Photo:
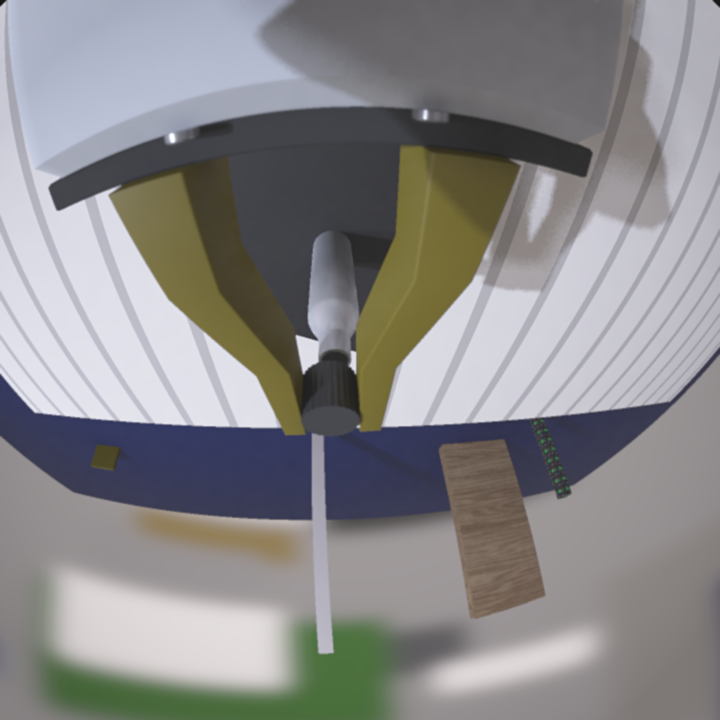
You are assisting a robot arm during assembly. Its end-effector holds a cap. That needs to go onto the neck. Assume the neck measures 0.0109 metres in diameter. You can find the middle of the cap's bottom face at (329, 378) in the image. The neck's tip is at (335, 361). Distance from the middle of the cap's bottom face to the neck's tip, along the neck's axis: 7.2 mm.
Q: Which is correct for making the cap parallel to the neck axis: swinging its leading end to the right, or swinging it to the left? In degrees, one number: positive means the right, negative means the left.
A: 0
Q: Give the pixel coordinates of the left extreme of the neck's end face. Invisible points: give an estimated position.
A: (318, 361)
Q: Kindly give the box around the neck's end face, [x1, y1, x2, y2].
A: [318, 349, 351, 372]
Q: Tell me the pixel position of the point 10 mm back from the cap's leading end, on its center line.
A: (330, 405)
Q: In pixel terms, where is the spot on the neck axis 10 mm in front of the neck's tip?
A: (335, 385)
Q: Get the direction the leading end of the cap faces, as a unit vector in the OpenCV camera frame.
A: [-0.08, -0.76, 0.65]
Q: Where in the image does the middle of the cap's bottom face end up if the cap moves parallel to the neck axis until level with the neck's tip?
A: (329, 361)
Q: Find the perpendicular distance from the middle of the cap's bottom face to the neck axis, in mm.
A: 1.9
